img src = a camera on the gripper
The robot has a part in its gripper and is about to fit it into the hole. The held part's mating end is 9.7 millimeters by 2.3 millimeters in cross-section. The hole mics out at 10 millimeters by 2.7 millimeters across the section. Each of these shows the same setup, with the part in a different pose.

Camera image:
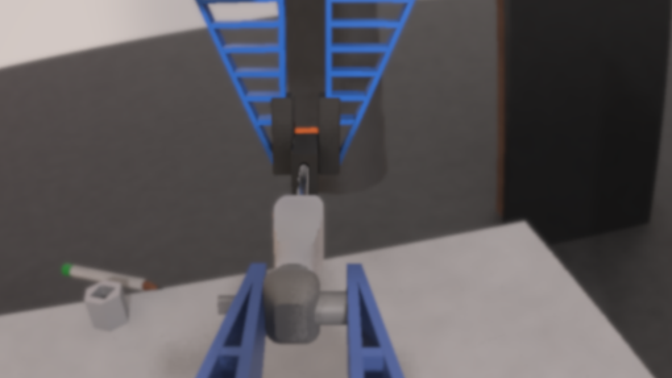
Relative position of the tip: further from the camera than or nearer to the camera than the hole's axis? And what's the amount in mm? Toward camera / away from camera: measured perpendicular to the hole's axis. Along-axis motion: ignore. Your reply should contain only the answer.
0 mm
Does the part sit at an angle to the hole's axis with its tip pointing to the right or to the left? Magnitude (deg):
0°
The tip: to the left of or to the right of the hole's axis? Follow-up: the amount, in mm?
0 mm
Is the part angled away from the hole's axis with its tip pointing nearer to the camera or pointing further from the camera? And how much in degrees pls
0°

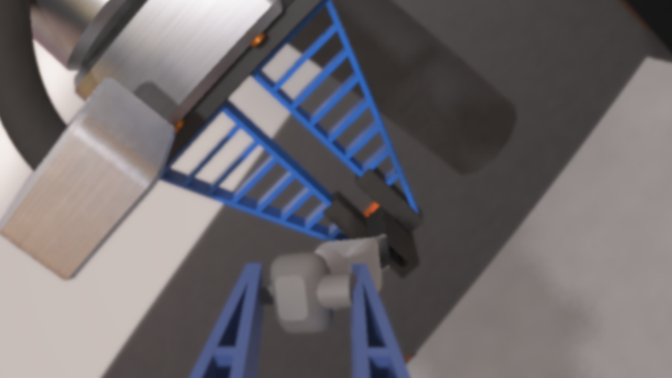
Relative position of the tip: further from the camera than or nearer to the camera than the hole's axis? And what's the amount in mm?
3 mm nearer
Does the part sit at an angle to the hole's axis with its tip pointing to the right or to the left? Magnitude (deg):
14° right
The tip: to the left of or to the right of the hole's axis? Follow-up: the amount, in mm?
2 mm left
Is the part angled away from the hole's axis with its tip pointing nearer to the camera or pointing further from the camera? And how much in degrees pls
23° further
